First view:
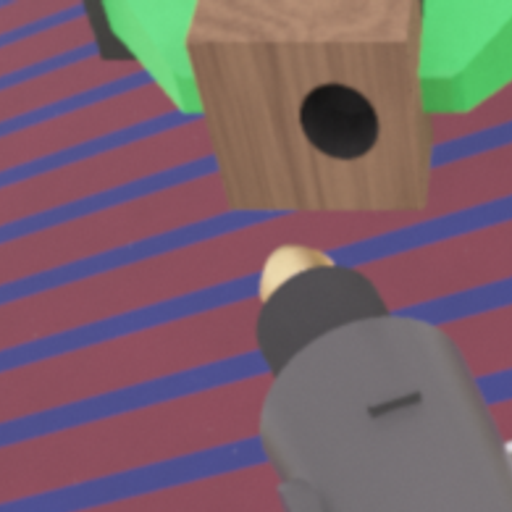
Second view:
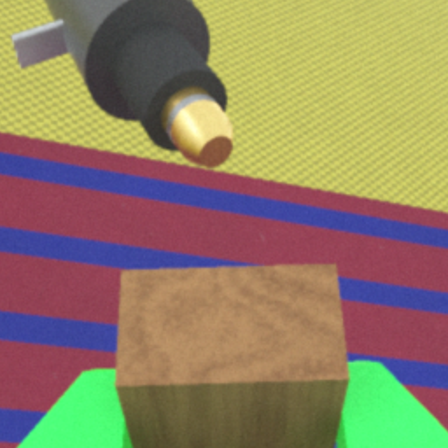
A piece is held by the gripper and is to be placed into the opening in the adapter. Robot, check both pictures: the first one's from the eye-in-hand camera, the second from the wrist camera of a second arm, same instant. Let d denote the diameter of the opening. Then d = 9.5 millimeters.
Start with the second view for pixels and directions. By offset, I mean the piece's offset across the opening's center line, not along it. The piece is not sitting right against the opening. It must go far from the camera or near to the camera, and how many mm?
Far from the camera, by 1 mm.
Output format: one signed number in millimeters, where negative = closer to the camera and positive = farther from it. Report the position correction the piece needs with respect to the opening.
1
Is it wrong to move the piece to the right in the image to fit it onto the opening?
Yes
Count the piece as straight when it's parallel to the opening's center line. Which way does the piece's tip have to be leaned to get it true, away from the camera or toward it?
Away
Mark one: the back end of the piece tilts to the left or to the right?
left
